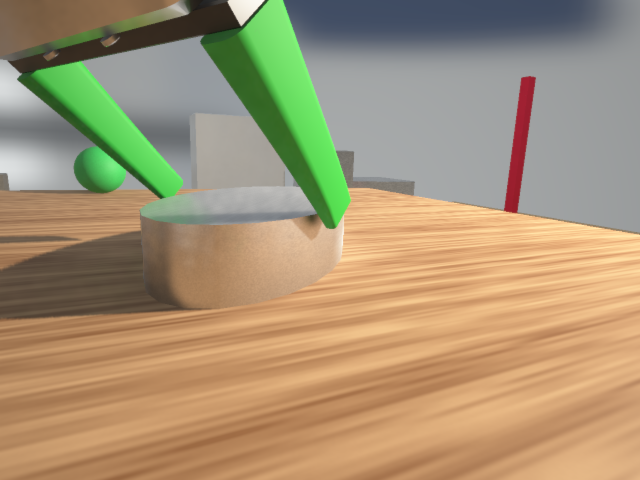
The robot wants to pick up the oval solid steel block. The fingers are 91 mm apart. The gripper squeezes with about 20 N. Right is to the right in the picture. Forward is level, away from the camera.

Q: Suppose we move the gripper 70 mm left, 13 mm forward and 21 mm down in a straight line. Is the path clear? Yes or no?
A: No
